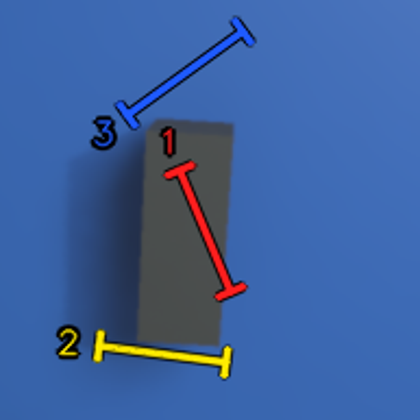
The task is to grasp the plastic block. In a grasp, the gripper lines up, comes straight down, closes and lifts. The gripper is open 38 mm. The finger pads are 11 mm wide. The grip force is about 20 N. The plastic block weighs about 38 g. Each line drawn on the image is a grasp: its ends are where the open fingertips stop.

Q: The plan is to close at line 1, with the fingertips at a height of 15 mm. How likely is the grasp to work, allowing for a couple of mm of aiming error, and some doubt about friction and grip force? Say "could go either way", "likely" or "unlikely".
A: unlikely
